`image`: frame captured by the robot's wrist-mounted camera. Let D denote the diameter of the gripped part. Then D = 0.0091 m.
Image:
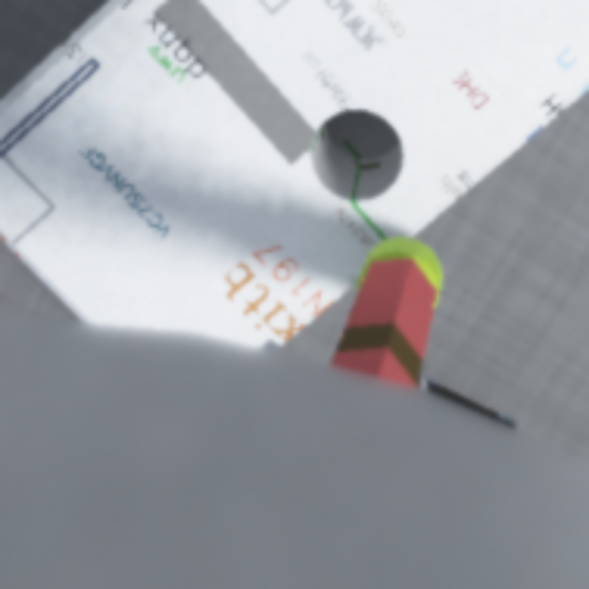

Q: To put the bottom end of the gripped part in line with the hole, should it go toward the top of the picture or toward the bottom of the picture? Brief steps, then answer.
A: Leading end at [403, 273], hole at [357, 155]
Gap along the axis ≈ 3.0 mm
Pushed straight in, it lands at [403, 266]
Its miss has a component of 111.8 px toward the bottom of the picture
Scale that way ≈ 8.55 px/mm
Offset = 111.8 / 8.55 = 13.1 mm
So: Up
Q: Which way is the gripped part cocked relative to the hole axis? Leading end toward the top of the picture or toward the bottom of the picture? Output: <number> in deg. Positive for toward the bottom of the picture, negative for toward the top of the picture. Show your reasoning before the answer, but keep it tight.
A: Leading end at [403, 273]
30 mm back along its center line: [379, 351]
If it were straight, that would be at [399, 355]
The difference has a component of 4.4 px toward the top of the picture
At about 9.79 px/mm, that's 4.4 / 9.79 = 0.4 mm
Its rear end leans asin(0.4 / 30) = 1° that way, so its leading end points toward the bottom of the picture
So: 1
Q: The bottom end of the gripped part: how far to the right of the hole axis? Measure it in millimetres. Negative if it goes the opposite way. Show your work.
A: Leading end at [403, 273], hole at [357, 155]
Gap along the axis ≈ 3.0 mm
Pushed straight in, it lands at [403, 266]
Its miss has a component of 41.8 px right
Scale that way ≈ 8.71 px/mm
Offset = 41.8 / 8.71 = 4.8 mm
So: 4.8
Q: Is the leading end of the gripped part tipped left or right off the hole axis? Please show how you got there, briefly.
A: Leading end at [403, 273]
30 mm back along its center line: [379, 351]
If it were straight, that would be at [399, 355]
The difference has a component of 19.5 px left
At about 10.32 px/mm, that's 19.5 / 10.32 = 1.9 mm
Its rear end leans asin(1.9 / 30) = 4° that way, so its leading end points right
So: Right
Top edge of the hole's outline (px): [355, 108]
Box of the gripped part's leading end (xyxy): [372, 243, 433, 303]
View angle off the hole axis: 11 degrees
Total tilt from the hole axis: 4 degrees
